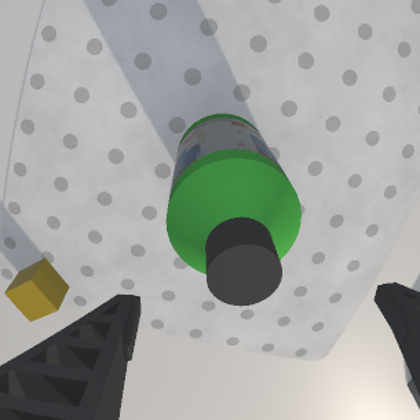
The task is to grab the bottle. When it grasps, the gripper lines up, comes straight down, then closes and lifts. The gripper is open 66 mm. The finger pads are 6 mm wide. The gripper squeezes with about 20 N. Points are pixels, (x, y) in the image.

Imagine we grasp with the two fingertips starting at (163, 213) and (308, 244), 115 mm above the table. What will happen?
It's held firmly, and lifts cleanly.
